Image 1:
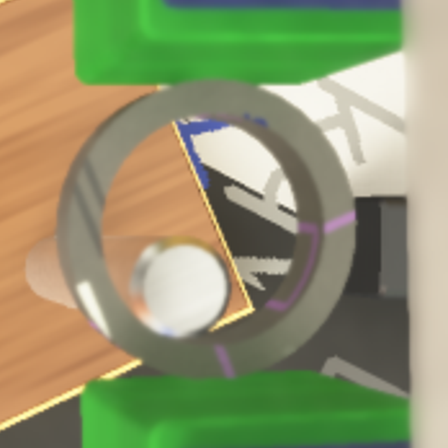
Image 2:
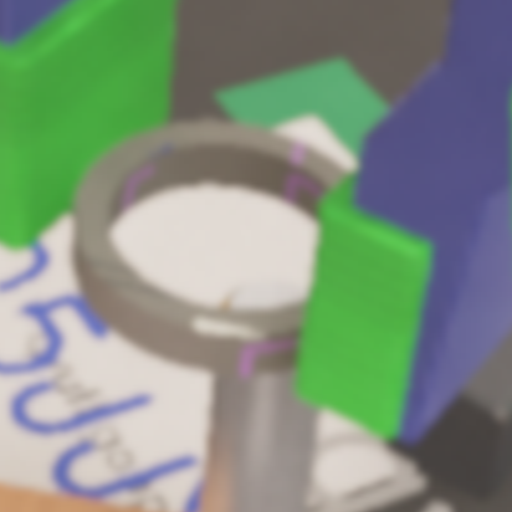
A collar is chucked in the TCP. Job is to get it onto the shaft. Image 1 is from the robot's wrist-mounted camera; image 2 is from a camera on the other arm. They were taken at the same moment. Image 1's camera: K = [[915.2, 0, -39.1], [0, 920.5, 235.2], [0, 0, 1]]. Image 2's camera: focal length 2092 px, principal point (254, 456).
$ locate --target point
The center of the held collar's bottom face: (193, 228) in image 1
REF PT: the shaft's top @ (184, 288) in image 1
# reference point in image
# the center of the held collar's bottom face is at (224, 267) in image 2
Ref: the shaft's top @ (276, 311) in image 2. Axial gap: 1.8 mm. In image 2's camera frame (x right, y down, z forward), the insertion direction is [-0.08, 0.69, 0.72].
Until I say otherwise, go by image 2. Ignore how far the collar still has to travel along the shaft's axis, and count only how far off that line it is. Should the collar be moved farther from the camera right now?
No
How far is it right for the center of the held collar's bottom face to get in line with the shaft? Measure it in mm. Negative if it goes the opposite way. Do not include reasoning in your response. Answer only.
5
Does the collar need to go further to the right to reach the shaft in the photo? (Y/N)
Y
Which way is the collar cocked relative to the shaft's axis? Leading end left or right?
Left
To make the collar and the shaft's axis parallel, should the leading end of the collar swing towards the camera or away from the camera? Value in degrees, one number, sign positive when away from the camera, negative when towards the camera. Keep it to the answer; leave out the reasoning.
-1.2
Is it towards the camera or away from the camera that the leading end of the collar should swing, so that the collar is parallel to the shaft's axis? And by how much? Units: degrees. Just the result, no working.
Towards, 1.2°
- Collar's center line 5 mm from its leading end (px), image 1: (212, 230)
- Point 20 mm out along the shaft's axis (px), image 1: (271, 302)
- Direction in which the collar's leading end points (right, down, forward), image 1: [-0.12, -0.05, 0.99]
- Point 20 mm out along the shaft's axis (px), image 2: (297, 138)
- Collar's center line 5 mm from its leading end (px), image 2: (230, 226)
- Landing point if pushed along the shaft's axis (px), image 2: (223, 281)
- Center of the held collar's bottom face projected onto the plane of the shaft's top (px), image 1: (186, 228)
